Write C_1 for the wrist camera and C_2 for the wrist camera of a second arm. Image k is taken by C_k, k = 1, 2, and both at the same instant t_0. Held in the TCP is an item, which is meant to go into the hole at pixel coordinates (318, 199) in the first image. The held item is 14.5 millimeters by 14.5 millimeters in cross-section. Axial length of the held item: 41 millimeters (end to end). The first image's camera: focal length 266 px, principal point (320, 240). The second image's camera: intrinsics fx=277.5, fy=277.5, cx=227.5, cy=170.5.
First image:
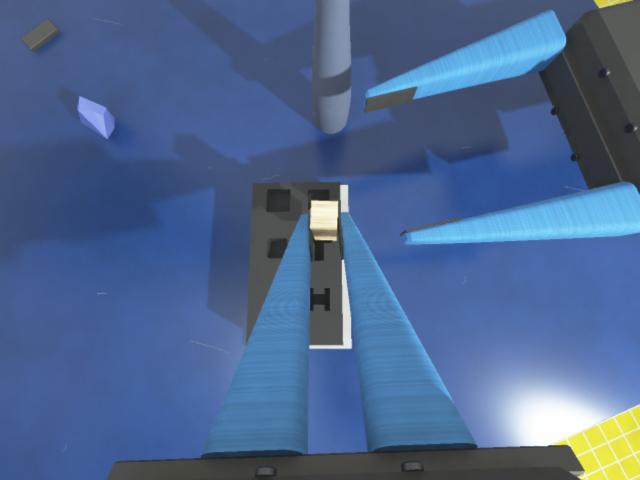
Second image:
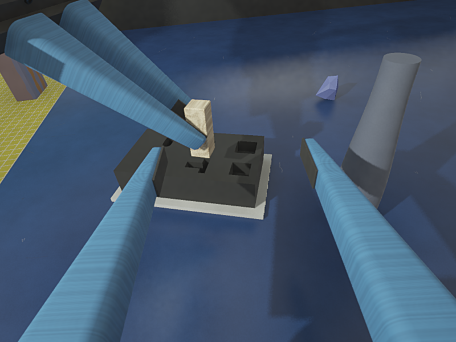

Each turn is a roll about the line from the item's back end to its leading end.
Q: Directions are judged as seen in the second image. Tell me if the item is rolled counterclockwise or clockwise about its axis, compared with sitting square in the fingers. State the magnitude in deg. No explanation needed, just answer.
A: 6° clockwise
